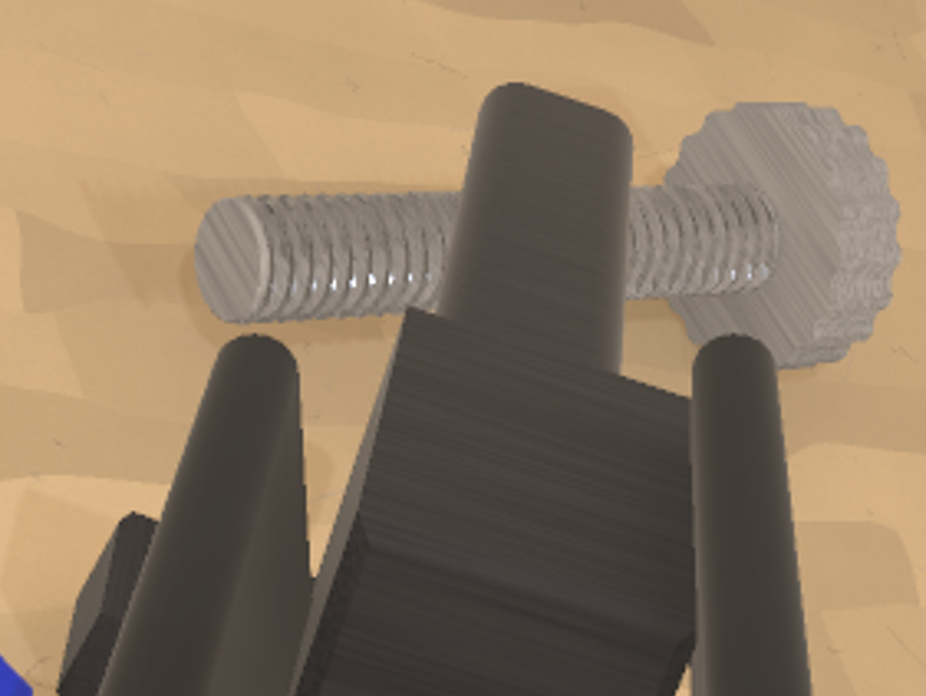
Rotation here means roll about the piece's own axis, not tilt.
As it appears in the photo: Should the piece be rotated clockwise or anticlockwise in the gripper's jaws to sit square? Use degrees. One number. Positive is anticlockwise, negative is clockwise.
19
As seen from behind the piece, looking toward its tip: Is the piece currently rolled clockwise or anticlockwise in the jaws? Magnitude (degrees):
19° clockwise
